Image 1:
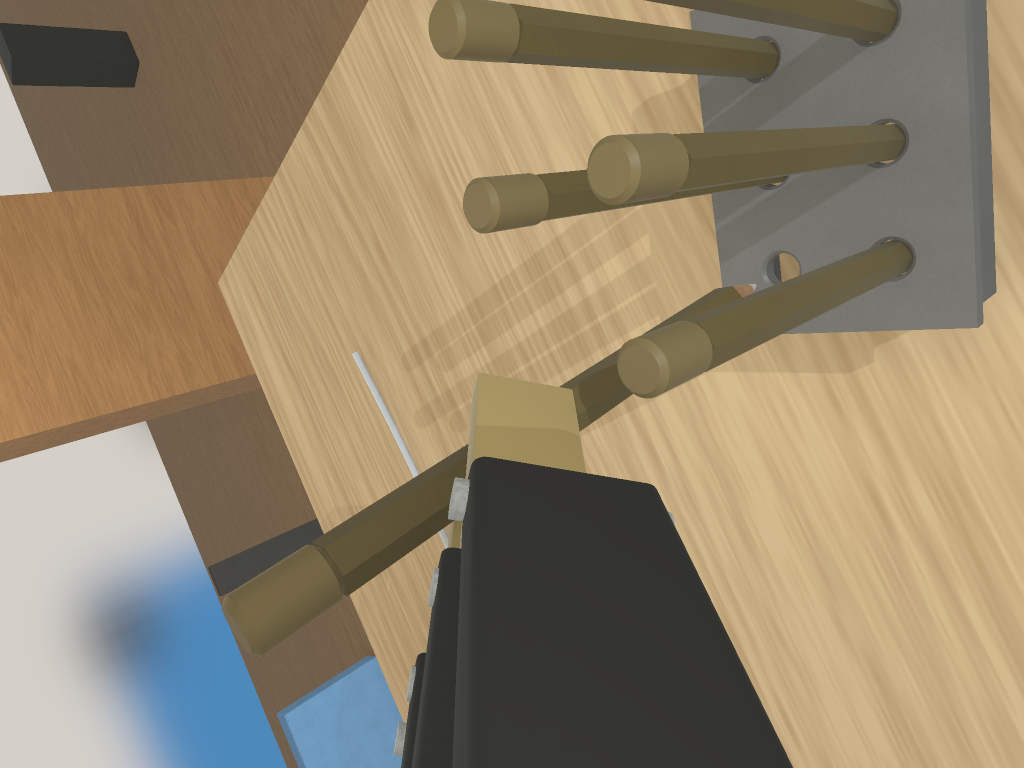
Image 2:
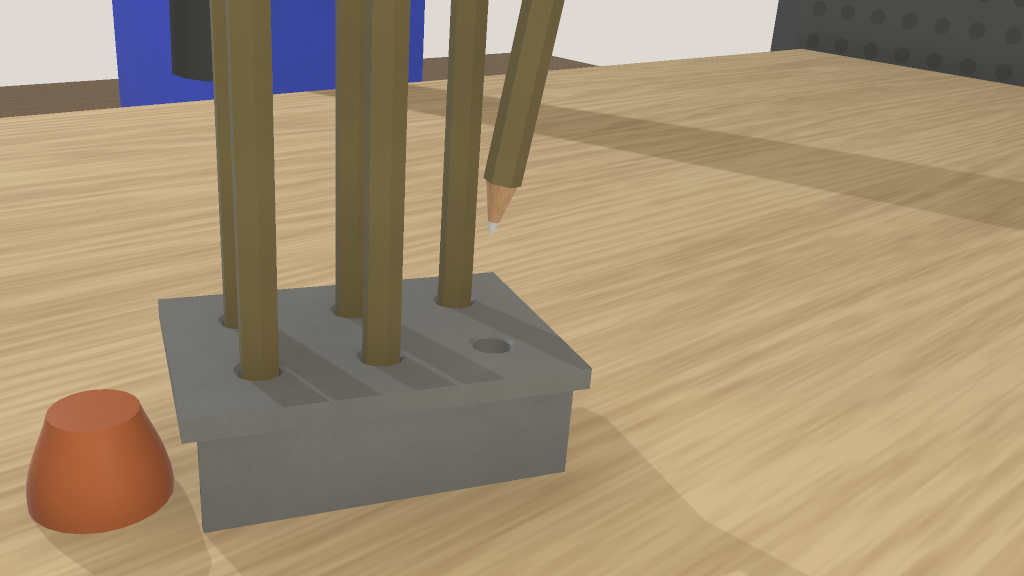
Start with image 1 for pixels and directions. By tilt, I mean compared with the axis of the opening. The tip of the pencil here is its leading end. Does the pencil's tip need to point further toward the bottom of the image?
Yes
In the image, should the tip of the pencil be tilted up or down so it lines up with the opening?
down
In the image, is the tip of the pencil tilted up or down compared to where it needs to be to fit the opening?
up
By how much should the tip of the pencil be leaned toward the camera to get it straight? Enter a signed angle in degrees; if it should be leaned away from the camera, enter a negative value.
-4°
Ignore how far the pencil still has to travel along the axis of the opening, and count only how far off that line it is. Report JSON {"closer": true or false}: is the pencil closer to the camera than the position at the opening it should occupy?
{"closer": true}
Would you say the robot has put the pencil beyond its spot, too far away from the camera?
No
